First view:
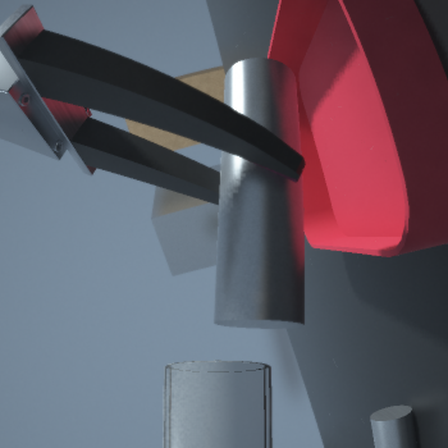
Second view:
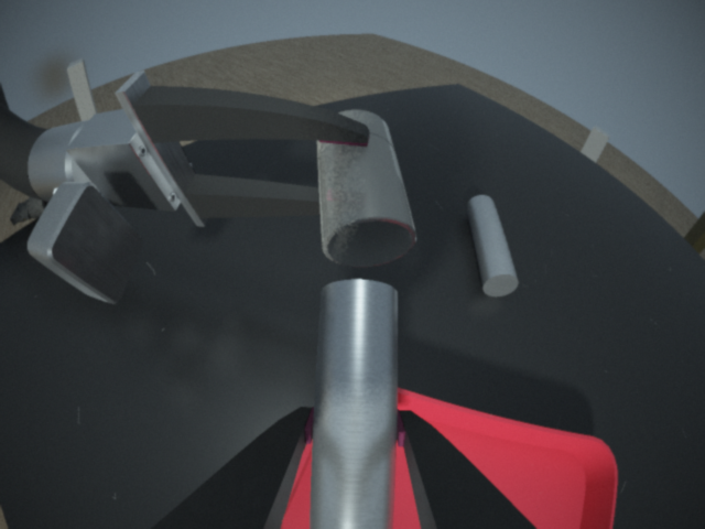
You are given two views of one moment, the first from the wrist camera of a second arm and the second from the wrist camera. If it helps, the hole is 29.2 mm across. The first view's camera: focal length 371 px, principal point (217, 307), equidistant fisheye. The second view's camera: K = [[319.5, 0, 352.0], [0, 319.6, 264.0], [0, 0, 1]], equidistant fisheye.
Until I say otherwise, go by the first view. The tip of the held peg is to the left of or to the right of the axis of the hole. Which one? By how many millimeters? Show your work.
Tip at (259, 324), hole at (217, 367)
Gap along the axis ≈ 12.2 mm
Pushed straight in, it lands at (260, 365)
Its miss has a component of 42.5 px to the right
Scale that way ≈ 3.33 px/mm
Offset = 42.5 / 3.33 = 12.8 mm
Answer: 12.8 mm right

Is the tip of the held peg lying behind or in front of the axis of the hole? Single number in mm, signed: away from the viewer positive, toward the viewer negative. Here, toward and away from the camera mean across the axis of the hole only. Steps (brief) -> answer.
The first view: tip at (259, 324), hole at (217, 367)
The second view: tip at (359, 293), hole at (369, 245)
Let g be the gap along the axis, d the offset away from the first view's camera, and s the offset to the right in the first view
s ≈ 12.8 mm
In the first view it looks 12.7 mm out along the axis: 0.99 g - 0.11 d + 0.01 s = 12.7
In the second view it looks -6.3 mm across the axis (right is positive): 0.99 d - 0.17 s = -6.3
Solving: g = 12.2 mm, d = -4.2 mm
Answer: -4.2

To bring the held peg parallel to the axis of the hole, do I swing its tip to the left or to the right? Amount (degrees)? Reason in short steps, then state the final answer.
Tip at (259, 324)
50 mm back along its center line: (261, 174)
If it were straight, that would be at (253, 184)
The difference has a component of 7.3 px to the right
At about 2.91 px/mm, that's 7.3 / 2.91 = 2.5 mm
Its rear end leans asin(2.5 / 50) = 3° that way, so its tip points to the left
Answer: 3° right

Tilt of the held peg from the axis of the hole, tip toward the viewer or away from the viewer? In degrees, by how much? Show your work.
Tip at (259, 324)
50 mm back along its center line: (261, 174)
If it were straight, that would be at (253, 184)
The difference has a component of 10.8 px toward the viewer
At about 1.66 px/mm, that's 10.8 / 1.66 = 6.5 mm
Its rear end leans asin(6.5 / 50) = 7° that way, so its tip points away from the viewer
Answer: 7° away
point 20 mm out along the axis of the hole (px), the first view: (217, 304)
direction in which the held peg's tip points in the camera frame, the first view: [-0.04, 0.99, -0.14]
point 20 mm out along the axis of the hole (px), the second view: (377, 300)
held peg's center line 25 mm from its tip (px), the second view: (357, 363)
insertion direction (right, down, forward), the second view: [-0.10, -0.88, 0.46]
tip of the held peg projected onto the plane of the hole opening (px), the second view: (355, 263)

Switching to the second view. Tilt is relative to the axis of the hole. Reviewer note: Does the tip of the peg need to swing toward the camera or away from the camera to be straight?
The tip needs to swing 2° away from the camera.

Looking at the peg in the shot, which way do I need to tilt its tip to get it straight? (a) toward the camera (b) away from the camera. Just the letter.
b

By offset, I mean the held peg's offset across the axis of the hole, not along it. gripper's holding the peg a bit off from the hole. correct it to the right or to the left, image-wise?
to the right

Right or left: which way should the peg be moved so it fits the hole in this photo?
right

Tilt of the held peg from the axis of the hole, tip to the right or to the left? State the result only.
right
